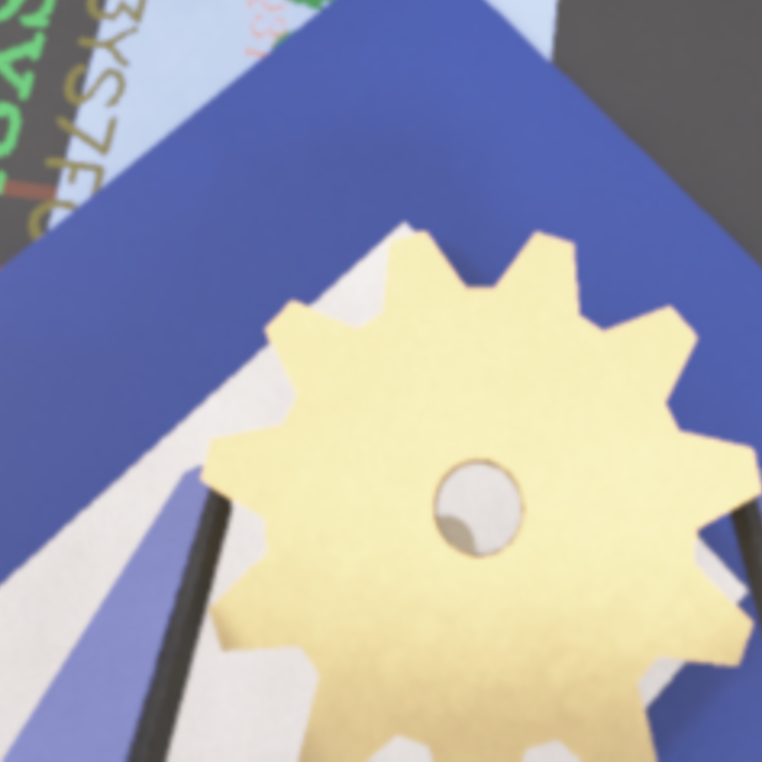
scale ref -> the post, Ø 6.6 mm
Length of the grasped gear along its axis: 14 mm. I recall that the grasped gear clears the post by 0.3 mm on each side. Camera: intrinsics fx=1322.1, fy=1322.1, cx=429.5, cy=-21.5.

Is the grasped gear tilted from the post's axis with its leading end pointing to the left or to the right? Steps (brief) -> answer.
Leading end at (478, 508)
10 mm back along its center line: (478, 507)
If it were straight, that would be at (487, 501)
The difference has a component of 8.7 px to the left
At about 12.37 px/mm, that's 8.7 / 12.37 = 0.7 mm
Its rear end leans asin(0.7 / 10) = 4° that way, so its leading end points to the right
So: Right
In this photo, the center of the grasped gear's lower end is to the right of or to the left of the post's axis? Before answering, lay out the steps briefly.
Leading end at (478, 508), post at (444, 547)
Gap along the axis ≈ 27.7 mm
Pushed straight on, it lands at (460, 524)
Its miss has a component of 16.3 px to the right
Scale that way ≈ 9.41 px/mm
Offset = 16.3 / 9.41 = 1.7 mm
So: Right
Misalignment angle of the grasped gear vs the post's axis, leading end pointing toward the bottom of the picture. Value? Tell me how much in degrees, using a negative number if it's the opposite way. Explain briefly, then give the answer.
Leading end at (478, 508)
10 mm back along its center line: (478, 507)
If it were straight, that would be at (487, 501)
The difference has a component of 6.2 px toward the bottom of the picture
At about 13.32 px/mm, that's 6.2 / 13.32 = 0.5 mm
Its rear end leans asin(0.5 / 10) = 3° that way, so its leading end points toward the top of the picture
So: -3
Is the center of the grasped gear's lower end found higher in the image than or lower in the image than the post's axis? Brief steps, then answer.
Leading end at (478, 508), post at (444, 547)
Gap along the axis ≈ 27.7 mm
Pushed straight on, it lands at (460, 524)
Its miss has a component of 23.6 px toward the top of the picture
Scale that way ≈ 10.22 px/mm
Offset = 23.6 / 10.22 = 2.3 mm
So: Higher
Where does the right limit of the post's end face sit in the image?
(475, 548)
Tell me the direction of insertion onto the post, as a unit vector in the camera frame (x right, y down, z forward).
[-0.04, 0.42, 0.91]
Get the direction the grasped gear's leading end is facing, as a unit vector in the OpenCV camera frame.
[0.03, 0.38, 0.92]
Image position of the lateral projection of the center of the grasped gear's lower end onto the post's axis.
(459, 537)
